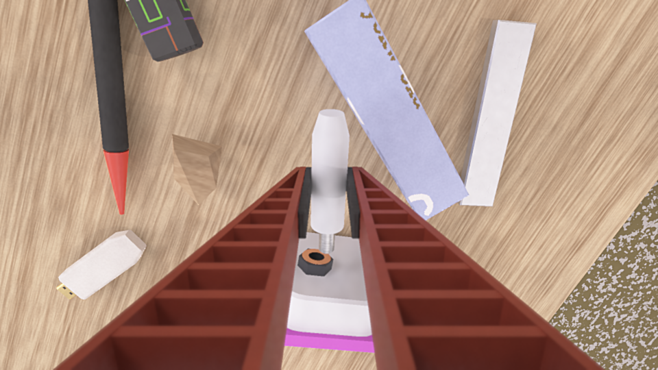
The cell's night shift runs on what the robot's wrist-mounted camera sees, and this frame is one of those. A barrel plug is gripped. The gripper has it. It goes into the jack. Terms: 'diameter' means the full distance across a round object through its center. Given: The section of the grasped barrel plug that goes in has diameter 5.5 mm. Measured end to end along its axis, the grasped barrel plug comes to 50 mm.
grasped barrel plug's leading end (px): (326, 250)
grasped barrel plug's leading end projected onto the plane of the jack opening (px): (323, 266)
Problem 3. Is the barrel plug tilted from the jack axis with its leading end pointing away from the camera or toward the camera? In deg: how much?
away, 9°
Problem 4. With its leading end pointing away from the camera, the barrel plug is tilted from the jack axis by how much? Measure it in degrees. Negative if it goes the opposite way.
9
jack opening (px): (316, 256)
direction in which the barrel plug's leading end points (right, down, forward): [-0.03, 0.88, 0.47]
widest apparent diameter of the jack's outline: 16 px
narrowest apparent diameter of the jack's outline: 8 px
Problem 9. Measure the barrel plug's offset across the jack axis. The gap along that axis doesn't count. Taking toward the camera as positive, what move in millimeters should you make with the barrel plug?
-5.9 mm
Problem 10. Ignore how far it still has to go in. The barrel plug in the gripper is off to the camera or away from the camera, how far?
To the camera, 5.9 mm.
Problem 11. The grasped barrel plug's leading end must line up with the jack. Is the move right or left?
left
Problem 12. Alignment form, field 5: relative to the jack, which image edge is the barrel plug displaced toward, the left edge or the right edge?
Right edge
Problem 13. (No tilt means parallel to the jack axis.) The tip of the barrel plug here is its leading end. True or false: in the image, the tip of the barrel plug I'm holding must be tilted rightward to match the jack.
False
